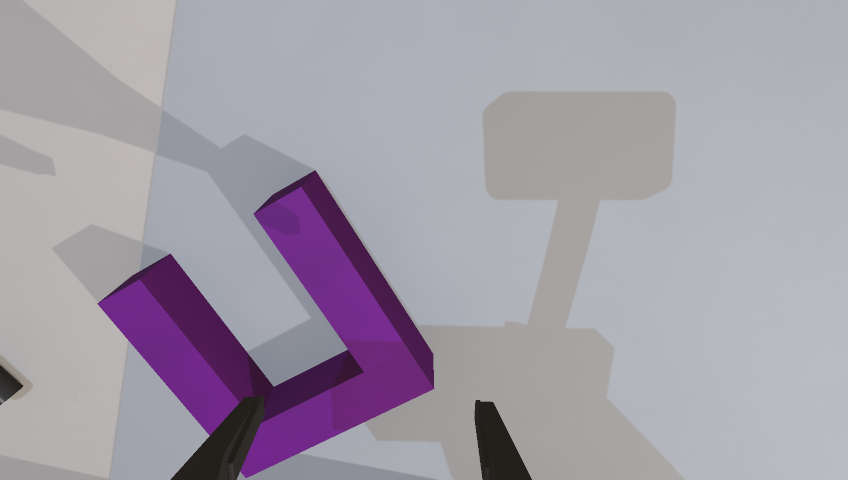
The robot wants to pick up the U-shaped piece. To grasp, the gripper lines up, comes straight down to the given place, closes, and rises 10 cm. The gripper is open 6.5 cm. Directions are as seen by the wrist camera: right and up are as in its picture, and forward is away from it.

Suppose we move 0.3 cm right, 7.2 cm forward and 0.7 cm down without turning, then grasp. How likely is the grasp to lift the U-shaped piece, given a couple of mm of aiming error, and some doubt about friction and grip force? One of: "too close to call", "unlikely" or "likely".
unlikely

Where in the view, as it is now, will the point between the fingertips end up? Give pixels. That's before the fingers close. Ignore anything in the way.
(391, 373)

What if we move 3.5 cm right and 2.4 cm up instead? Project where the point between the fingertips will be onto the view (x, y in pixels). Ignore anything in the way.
(482, 329)

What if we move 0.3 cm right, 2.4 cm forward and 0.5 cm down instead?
(385, 399)

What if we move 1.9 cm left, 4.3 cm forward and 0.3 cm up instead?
(330, 364)

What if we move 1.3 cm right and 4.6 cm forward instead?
(413, 371)

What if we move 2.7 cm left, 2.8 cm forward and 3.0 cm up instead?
(302, 300)

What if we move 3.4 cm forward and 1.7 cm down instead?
(378, 423)

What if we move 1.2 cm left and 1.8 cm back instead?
(320, 426)
